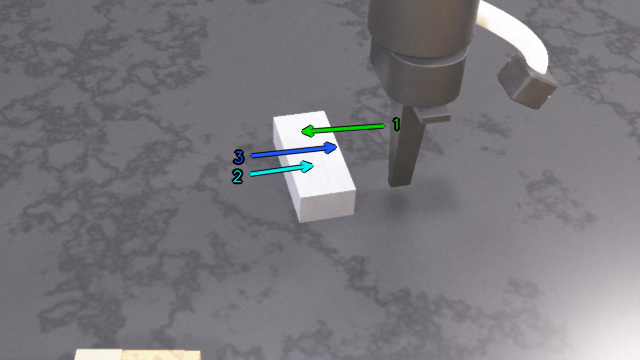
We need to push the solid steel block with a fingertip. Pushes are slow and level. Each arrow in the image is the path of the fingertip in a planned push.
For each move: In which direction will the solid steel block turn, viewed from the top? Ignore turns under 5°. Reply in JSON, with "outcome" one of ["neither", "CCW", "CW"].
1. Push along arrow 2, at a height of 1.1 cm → {"outcome": "neither"}
